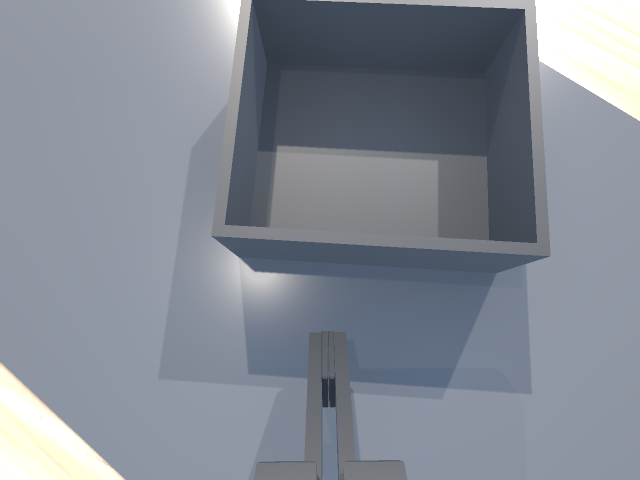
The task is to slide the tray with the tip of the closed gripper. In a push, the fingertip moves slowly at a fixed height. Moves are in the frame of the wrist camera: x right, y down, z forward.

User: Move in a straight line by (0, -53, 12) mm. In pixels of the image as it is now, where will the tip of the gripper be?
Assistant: (327, 204)

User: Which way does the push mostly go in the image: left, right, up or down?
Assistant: up

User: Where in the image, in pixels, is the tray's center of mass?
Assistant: (374, 144)

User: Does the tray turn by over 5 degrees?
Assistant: Yes

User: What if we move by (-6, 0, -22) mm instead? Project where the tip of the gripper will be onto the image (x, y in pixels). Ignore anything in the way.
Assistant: (308, 363)
